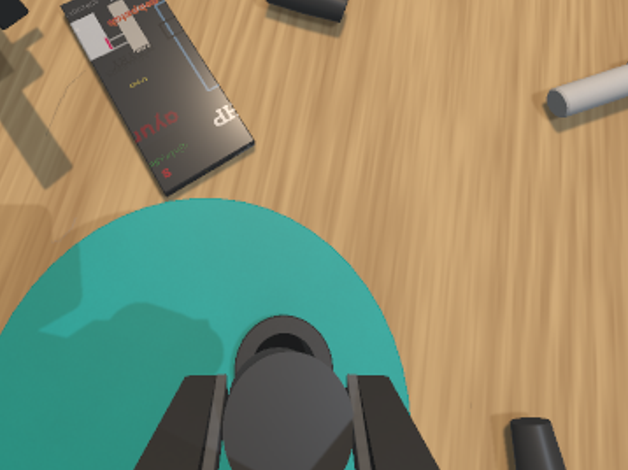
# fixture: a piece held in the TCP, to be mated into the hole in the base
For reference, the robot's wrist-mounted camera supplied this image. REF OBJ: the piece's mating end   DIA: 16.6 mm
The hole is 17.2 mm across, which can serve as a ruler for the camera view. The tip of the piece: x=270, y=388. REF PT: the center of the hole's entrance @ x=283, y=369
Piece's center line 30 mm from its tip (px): x=285, y=417
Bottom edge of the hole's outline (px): x=283, y=407
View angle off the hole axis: 6 degrees
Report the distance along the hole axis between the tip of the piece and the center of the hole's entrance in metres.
Hard to tell when looking along the axis: about 0.030 to 0.047 m. A look from the side would help.
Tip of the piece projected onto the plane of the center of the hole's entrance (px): x=268, y=369
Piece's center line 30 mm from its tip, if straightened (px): x=274, y=417
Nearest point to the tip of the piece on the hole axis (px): x=291, y=388
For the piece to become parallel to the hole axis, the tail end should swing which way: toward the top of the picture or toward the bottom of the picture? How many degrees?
0 degrees
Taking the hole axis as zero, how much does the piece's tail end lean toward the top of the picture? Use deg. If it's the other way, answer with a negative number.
0
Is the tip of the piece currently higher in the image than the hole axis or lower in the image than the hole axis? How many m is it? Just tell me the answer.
0.000 m
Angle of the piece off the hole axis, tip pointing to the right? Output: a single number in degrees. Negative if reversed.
-3
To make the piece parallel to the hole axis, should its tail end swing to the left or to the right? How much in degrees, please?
Left, 3 degrees
